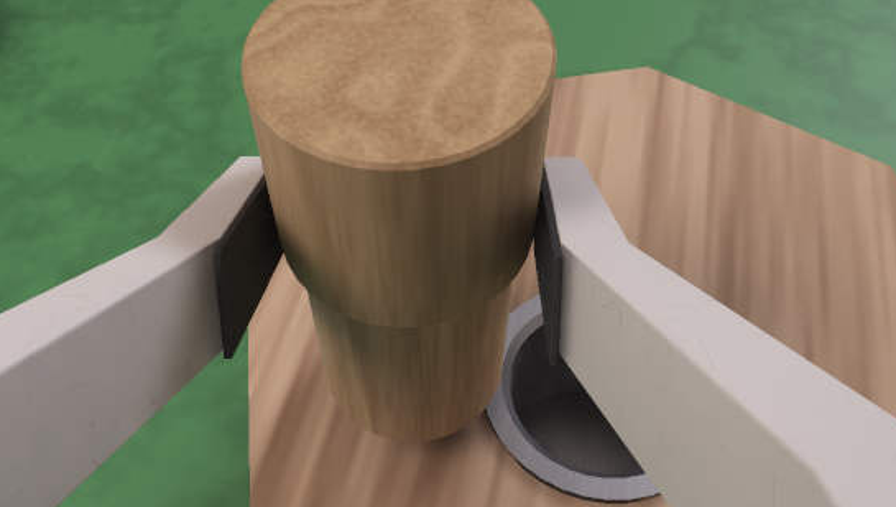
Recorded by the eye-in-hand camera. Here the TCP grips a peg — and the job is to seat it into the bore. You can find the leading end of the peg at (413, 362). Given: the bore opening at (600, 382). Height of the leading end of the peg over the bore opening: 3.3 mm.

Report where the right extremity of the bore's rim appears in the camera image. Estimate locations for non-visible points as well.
(693, 390)
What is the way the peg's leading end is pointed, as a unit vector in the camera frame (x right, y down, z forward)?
[0.03, 0.64, 0.77]
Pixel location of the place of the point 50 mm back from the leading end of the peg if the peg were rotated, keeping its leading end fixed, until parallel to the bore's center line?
(392, 143)
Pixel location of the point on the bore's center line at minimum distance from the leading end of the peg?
(602, 372)
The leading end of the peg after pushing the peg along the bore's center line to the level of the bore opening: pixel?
(414, 372)
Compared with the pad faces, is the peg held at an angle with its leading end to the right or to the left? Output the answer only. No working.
left
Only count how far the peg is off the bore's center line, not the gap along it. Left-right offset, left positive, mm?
29.4 mm
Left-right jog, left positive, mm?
-29.4 mm
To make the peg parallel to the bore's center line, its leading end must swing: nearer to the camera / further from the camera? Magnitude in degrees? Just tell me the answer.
nearer, 2 degrees
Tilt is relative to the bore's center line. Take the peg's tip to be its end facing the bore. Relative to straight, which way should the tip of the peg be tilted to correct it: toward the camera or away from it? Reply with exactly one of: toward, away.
toward
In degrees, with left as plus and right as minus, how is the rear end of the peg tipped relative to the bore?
-2°
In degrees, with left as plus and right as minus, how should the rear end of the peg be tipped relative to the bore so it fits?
+2°
